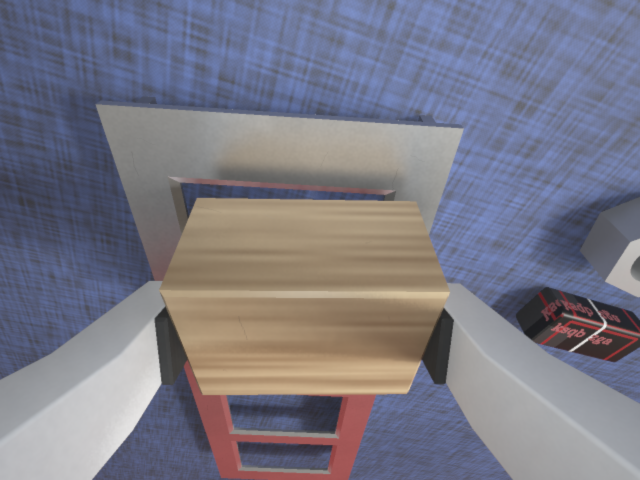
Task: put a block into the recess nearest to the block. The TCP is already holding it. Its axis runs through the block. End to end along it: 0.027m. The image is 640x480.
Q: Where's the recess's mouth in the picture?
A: (283, 250)
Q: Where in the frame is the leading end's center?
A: (307, 256)
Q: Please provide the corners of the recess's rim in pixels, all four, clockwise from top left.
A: (178, 184), (386, 197), (364, 300), (202, 291)
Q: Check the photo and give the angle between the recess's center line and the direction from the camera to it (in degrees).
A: 42°
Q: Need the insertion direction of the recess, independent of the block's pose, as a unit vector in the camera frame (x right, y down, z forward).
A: [0.01, -0.64, 0.77]
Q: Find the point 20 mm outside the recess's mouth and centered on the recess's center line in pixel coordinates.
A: (274, 310)
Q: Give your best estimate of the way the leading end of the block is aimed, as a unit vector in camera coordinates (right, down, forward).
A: [-0.02, -0.66, 0.75]
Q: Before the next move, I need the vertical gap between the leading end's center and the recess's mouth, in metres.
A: 0.005 m
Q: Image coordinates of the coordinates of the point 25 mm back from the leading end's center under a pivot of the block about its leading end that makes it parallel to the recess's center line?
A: (301, 343)
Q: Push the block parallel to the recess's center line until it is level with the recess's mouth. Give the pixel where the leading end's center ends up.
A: (307, 242)
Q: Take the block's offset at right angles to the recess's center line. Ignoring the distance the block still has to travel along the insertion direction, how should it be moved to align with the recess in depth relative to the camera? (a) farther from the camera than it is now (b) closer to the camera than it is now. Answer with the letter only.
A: a
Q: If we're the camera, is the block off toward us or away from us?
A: toward us
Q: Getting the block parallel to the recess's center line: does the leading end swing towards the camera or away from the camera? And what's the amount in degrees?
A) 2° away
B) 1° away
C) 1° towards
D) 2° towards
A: A
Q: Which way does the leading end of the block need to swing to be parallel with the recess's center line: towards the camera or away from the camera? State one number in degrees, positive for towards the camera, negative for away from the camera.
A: -2
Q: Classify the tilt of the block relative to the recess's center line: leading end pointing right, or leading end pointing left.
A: Left
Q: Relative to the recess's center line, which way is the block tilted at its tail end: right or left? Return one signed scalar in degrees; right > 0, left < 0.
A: +2
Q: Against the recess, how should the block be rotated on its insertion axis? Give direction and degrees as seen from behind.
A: Clockwise 2°
